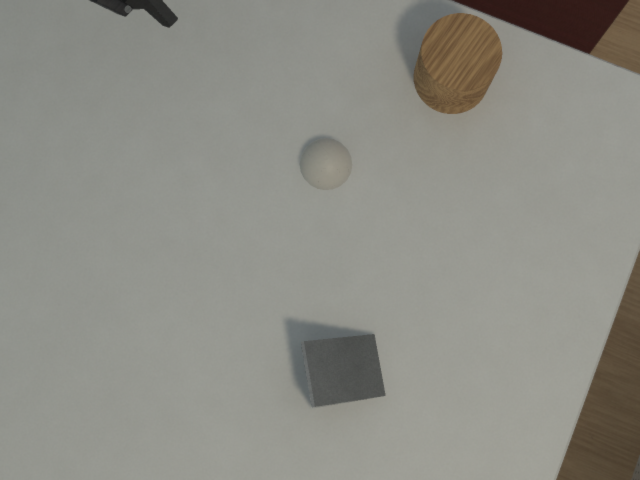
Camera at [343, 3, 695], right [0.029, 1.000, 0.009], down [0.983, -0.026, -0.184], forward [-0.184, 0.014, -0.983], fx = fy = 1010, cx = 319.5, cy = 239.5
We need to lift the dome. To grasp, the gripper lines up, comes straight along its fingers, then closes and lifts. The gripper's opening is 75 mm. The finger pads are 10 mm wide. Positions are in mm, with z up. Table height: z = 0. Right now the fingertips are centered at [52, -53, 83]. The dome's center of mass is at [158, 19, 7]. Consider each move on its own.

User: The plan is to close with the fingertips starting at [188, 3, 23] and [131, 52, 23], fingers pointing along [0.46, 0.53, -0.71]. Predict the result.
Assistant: The fingers miss it, and close on air.

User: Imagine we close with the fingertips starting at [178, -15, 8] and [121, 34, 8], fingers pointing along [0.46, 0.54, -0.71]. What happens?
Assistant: It slips out as the fingers close.
